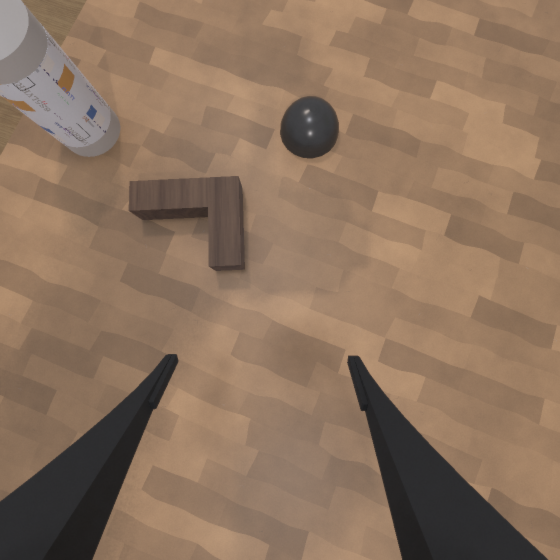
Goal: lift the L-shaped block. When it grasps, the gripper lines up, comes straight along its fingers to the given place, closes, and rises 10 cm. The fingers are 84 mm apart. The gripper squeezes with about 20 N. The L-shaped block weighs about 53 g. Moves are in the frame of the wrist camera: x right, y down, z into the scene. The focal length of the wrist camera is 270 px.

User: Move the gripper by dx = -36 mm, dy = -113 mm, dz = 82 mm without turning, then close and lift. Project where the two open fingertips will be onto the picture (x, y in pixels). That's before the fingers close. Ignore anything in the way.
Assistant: [171, 186] and [276, 186]

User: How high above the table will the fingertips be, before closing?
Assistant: 36 mm

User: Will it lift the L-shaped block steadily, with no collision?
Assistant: No.

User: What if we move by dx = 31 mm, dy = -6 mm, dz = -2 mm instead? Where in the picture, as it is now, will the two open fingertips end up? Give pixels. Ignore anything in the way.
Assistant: [238, 346] and [411, 347]

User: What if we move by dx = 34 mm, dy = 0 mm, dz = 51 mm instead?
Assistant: [255, 336] and [378, 337]

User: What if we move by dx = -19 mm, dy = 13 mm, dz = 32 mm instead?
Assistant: [166, 363] and [302, 364]

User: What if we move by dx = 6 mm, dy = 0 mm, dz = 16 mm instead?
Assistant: [199, 349] and [350, 350]

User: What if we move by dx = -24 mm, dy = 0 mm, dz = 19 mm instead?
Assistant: [147, 347] and [295, 348]

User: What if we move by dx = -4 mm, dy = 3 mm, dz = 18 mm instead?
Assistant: [182, 352] and [331, 353]

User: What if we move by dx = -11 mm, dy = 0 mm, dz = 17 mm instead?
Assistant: [170, 348] and [320, 349]

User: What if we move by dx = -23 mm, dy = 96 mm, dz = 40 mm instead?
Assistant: [165, 488] and [295, 489]
